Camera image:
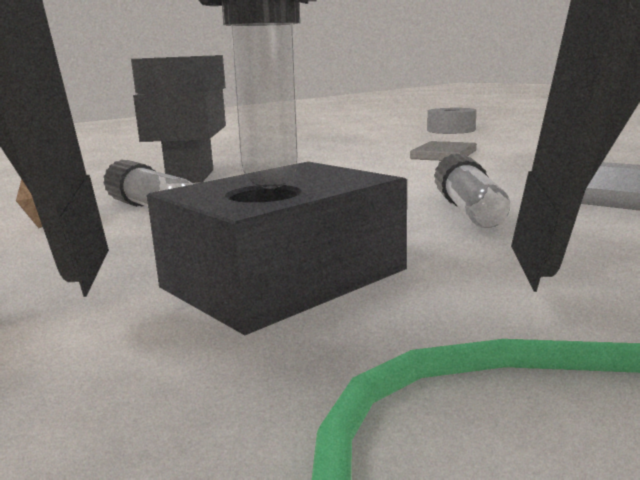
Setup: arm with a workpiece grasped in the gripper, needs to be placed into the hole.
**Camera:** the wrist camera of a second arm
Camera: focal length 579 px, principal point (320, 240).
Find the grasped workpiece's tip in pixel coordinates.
(270, 187)
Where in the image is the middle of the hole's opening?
(263, 193)
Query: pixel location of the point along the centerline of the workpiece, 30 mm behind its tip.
(263, 52)
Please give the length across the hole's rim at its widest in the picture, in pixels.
69 px
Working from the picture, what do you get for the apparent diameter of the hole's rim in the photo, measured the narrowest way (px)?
16 px
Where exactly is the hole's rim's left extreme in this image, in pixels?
(228, 195)
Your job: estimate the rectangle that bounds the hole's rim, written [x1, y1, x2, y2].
[228, 185, 297, 201]
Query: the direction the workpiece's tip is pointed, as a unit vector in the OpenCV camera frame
[0.03, 0.95, 0.31]
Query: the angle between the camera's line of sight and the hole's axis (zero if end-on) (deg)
76.8°
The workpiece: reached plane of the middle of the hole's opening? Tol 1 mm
Yes
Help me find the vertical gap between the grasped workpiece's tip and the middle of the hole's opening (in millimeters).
0 mm
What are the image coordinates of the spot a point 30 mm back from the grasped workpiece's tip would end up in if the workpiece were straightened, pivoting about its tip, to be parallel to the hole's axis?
(261, 52)
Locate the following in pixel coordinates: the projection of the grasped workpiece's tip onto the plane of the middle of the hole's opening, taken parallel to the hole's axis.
(270, 188)
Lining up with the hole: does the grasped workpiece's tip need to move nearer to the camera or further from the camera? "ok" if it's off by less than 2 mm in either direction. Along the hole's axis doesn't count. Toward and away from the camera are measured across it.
Nearer
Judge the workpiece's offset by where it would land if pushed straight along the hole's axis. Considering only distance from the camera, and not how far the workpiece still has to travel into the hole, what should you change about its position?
Move it closer to the camera
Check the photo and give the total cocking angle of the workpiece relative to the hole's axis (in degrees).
0.7°
